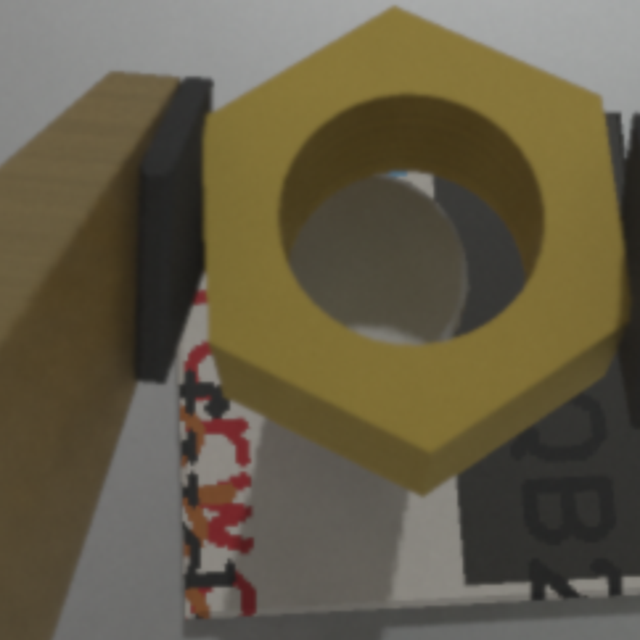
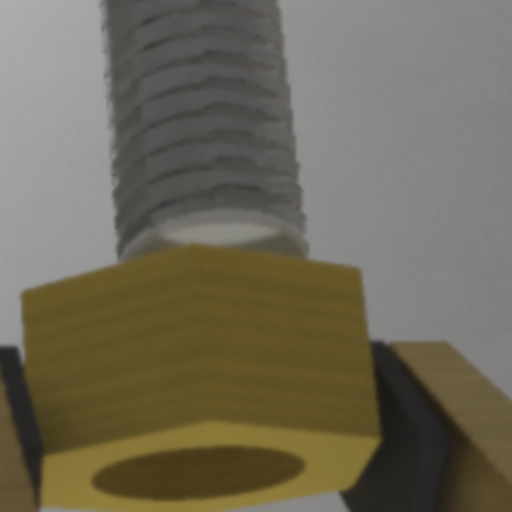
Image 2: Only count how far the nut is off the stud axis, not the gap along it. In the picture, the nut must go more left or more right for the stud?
More right
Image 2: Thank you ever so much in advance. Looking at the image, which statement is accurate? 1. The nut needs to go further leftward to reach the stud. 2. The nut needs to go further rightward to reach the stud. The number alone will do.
2
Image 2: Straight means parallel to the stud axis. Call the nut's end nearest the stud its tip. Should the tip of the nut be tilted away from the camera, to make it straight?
Yes
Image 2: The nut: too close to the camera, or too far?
Too close
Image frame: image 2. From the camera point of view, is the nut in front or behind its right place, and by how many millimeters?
In front, 2.0 mm
